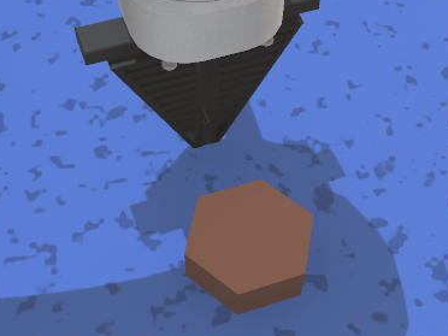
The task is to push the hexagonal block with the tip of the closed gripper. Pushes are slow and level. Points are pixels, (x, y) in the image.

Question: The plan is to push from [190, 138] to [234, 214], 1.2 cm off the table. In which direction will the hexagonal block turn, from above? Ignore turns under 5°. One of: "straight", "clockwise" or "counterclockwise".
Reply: straight
